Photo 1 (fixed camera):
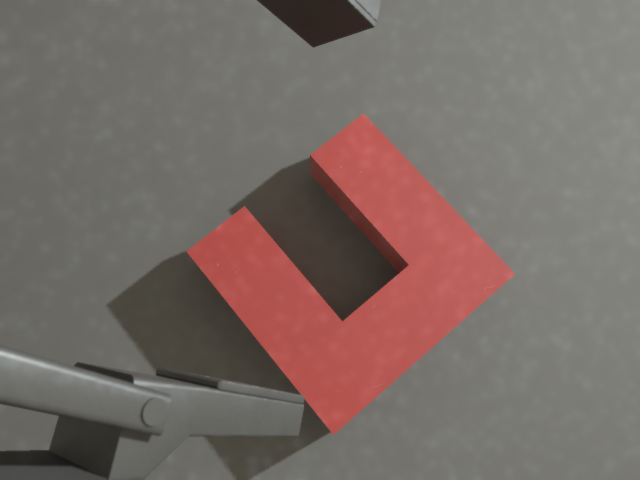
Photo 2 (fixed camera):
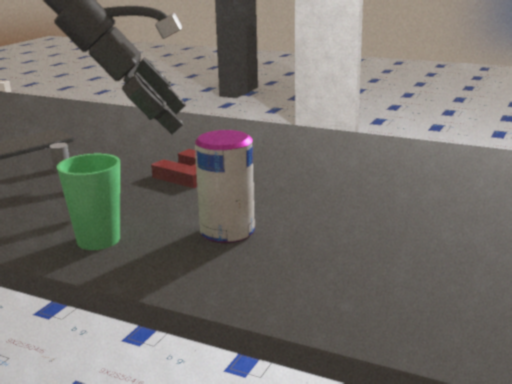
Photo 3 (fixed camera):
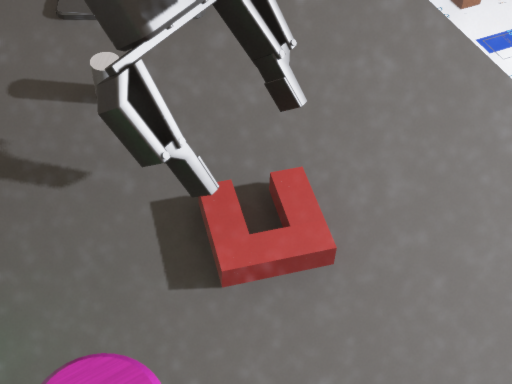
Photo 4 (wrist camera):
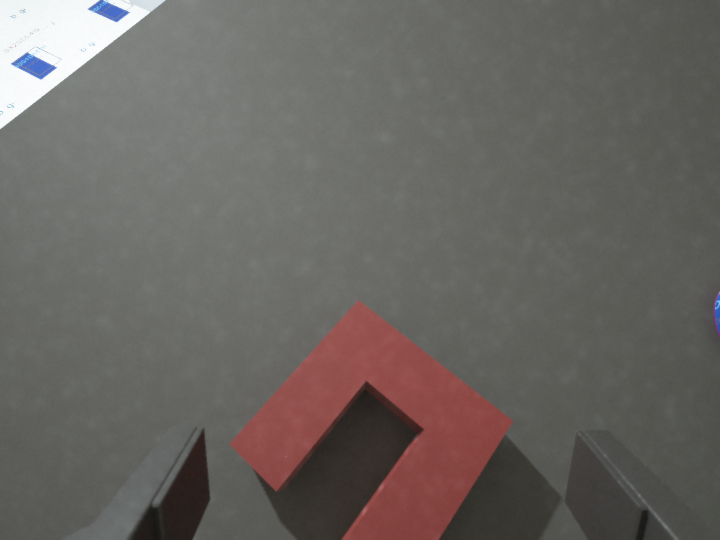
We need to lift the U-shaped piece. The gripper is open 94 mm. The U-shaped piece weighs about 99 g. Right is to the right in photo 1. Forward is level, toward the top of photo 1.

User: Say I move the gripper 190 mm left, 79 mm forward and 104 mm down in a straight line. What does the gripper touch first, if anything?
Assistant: The table
